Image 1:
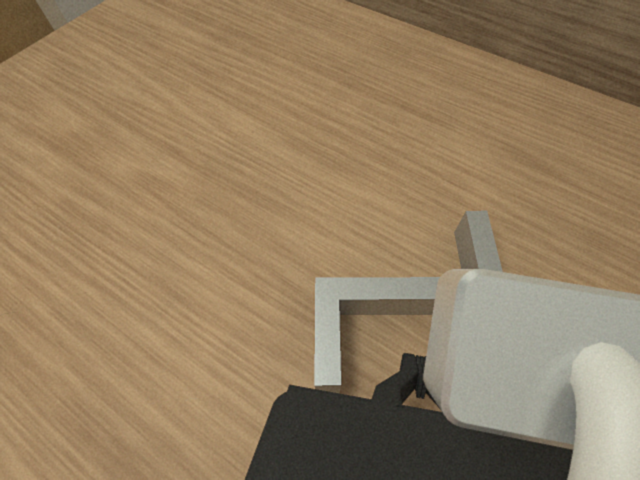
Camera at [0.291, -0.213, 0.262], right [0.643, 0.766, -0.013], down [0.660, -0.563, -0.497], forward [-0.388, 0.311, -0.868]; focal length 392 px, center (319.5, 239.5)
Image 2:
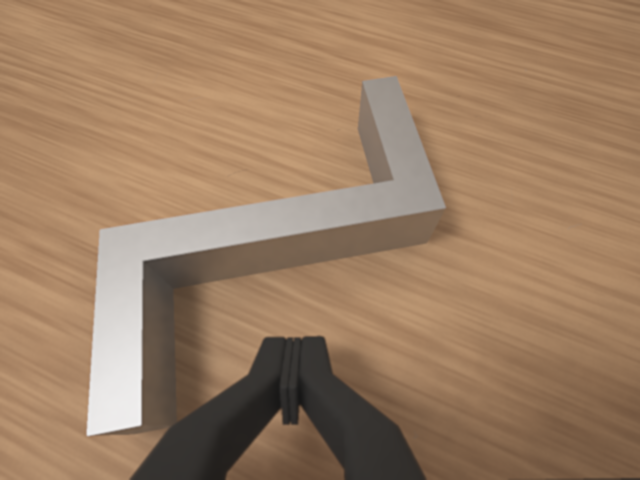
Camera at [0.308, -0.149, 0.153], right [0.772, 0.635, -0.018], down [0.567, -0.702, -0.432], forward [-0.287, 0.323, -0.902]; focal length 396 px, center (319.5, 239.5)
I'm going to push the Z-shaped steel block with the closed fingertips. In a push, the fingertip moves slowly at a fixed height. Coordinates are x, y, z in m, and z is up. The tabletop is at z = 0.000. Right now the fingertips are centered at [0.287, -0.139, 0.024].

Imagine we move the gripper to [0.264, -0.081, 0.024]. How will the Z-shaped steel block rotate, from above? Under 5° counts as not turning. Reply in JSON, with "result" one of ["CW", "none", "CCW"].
{"result": "CCW"}
